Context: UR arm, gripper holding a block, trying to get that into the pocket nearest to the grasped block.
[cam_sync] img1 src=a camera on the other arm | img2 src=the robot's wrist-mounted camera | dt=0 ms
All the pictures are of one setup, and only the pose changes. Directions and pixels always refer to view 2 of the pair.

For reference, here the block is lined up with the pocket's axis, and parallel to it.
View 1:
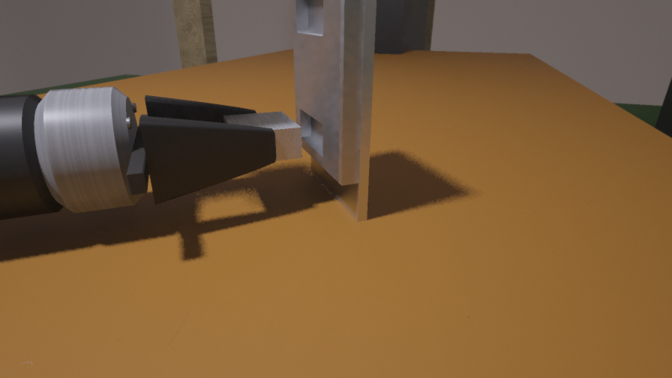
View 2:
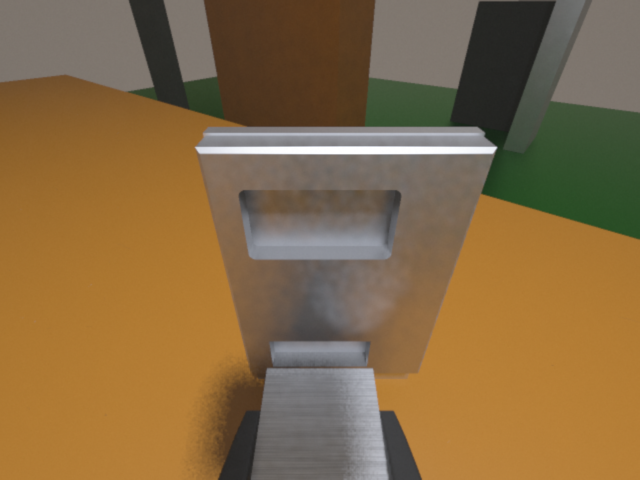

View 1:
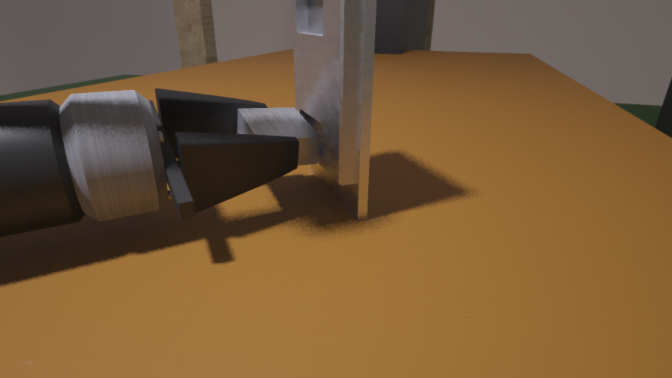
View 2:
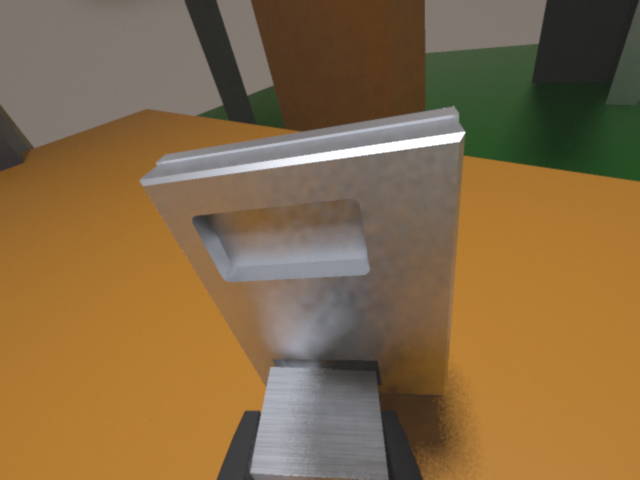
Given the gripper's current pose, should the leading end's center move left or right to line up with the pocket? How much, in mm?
Right, 1.3 mm
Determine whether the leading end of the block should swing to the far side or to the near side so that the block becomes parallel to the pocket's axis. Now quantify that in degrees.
Near side, 6°
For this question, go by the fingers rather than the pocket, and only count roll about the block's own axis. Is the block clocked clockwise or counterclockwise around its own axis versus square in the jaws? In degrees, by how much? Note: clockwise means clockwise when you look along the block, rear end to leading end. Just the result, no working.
0°

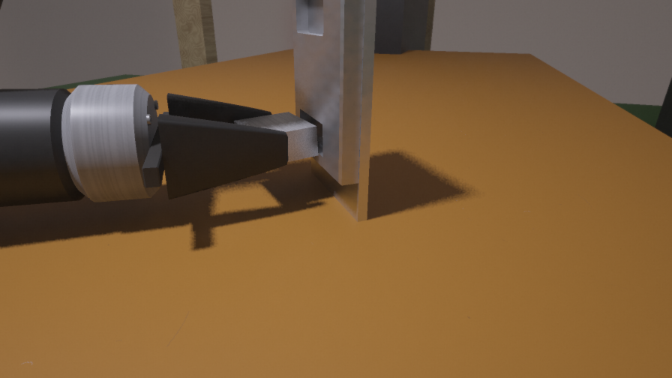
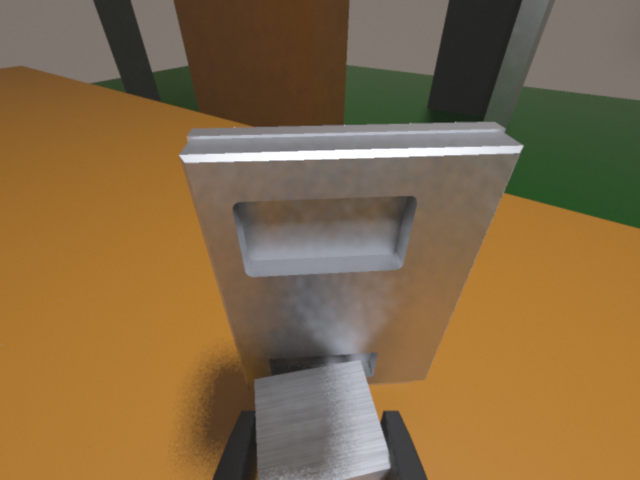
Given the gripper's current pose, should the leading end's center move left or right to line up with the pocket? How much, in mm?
Right, 5.9 mm
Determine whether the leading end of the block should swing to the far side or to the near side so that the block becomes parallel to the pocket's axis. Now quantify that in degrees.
Far side, 3°
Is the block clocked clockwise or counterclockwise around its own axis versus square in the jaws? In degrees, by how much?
0°

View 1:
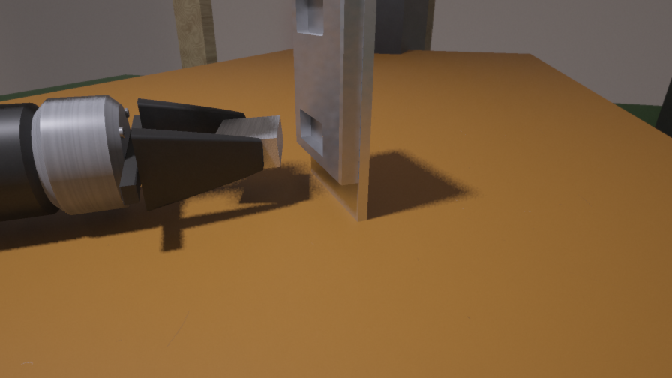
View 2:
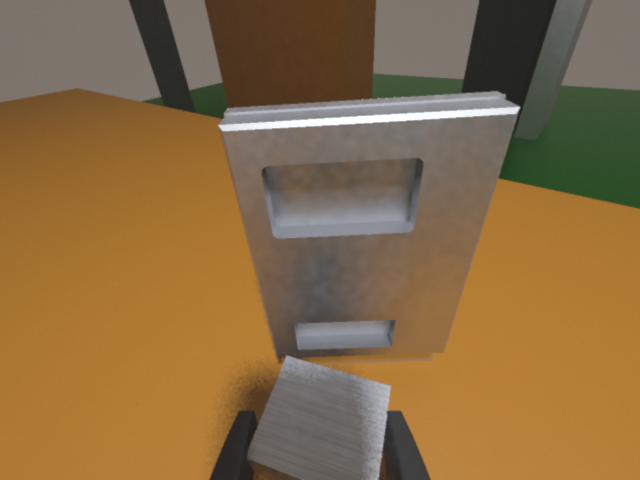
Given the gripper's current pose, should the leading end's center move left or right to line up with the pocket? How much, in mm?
Right, 4.4 mm
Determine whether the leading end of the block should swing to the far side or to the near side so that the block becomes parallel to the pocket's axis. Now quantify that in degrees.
Far side, 4°
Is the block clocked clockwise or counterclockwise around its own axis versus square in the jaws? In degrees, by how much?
Counterclockwise, 1°

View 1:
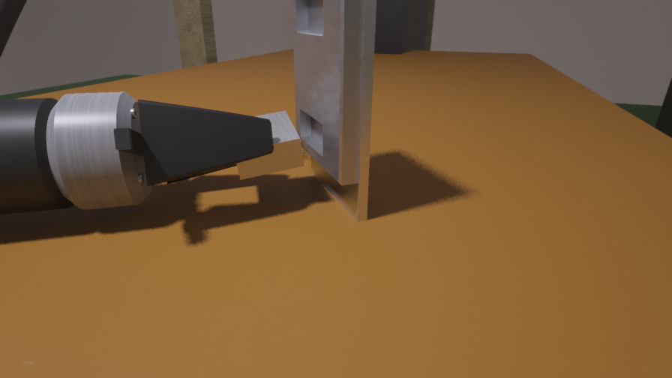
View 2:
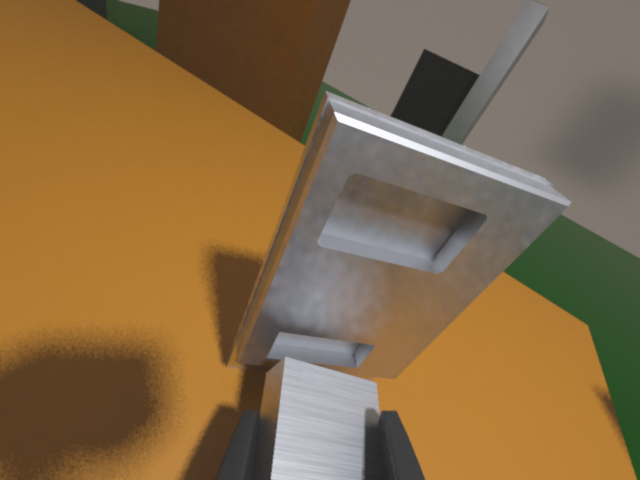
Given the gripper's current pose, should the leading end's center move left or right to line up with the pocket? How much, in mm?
Right, 1.0 mm
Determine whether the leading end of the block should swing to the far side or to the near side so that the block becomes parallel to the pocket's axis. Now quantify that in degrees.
Far side, 5°
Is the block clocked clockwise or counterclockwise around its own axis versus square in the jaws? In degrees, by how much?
Clockwise, 30°

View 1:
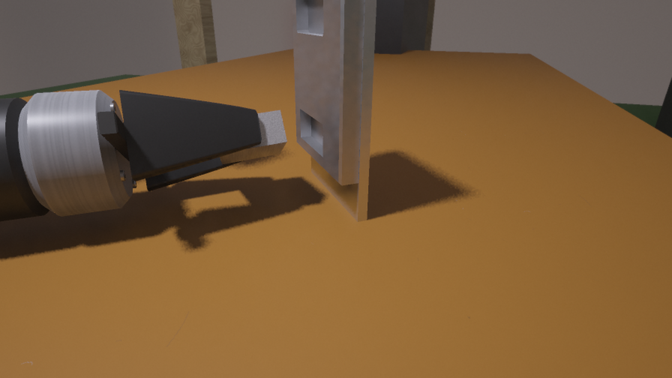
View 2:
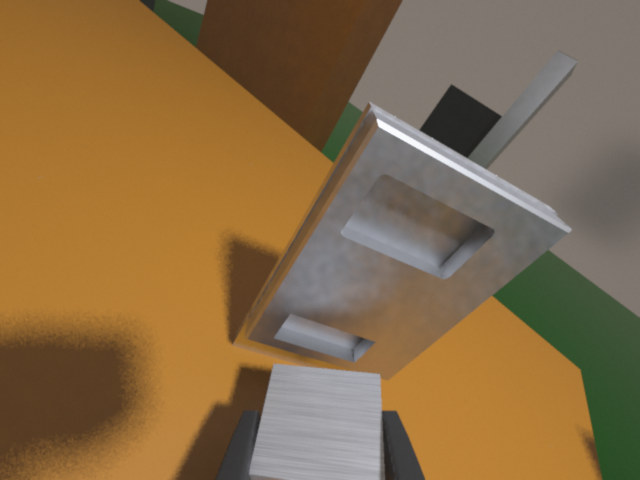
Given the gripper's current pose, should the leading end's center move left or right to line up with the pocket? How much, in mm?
Left, 0.1 mm
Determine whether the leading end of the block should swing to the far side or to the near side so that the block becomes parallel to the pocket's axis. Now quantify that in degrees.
Far side, 3°
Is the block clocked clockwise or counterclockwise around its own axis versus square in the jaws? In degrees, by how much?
0°
